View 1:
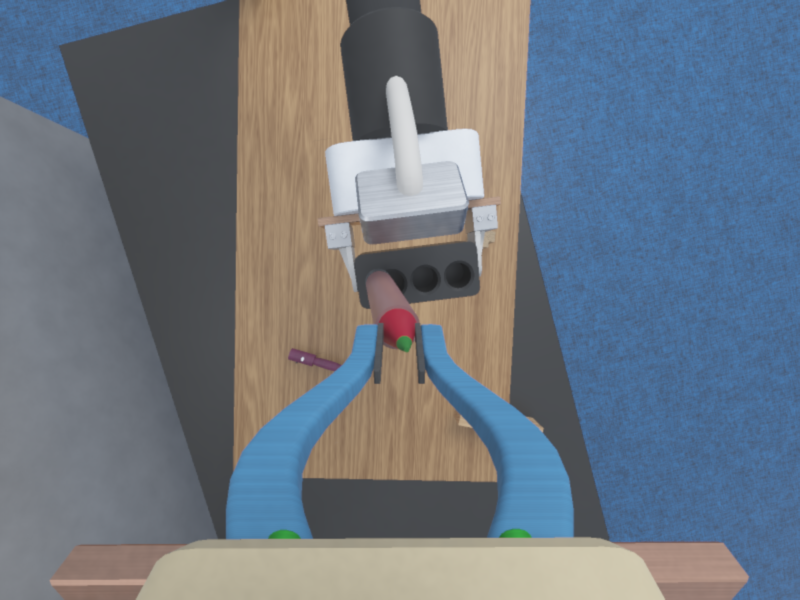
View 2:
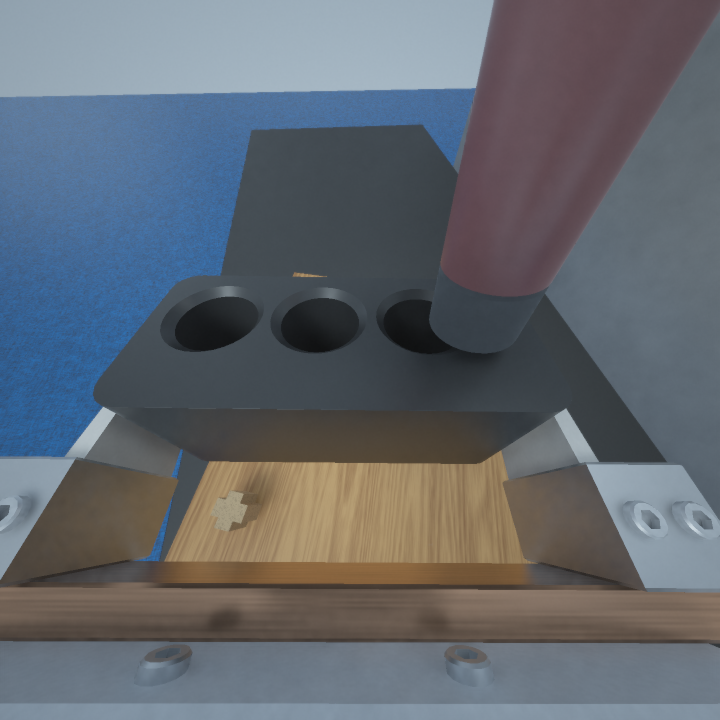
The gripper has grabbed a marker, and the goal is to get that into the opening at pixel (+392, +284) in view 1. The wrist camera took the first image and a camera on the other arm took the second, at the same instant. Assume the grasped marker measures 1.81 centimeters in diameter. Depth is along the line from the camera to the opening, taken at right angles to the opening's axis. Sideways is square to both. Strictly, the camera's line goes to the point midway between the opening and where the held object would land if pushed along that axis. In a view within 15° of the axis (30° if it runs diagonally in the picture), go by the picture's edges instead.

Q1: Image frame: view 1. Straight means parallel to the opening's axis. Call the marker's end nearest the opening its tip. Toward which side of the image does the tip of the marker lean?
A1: Left
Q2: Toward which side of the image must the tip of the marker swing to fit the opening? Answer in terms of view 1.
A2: Right
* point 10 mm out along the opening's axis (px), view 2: (435, 280)
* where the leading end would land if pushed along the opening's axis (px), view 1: (378, 280)
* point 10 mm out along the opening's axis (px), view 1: (392, 286)
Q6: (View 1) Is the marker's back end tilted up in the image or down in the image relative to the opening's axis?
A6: down
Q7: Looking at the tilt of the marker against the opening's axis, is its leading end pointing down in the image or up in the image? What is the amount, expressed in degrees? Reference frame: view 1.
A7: 2 deg up
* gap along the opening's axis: 1 mm
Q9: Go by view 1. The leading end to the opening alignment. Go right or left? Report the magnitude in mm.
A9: 10 mm right
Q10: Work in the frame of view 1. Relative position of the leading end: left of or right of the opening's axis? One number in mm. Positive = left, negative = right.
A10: 10
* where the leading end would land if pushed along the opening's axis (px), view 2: (468, 329)
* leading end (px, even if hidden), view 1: (378, 281)
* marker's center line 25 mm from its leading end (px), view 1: (380, 287)
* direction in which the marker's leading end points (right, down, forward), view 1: [-0.13, -0.21, 0.97]
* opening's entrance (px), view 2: (423, 318)
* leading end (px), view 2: (470, 325)
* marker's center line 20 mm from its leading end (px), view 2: (507, 229)
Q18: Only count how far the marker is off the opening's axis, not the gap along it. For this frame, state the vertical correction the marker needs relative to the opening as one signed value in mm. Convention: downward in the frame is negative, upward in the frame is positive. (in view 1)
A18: -2 mm
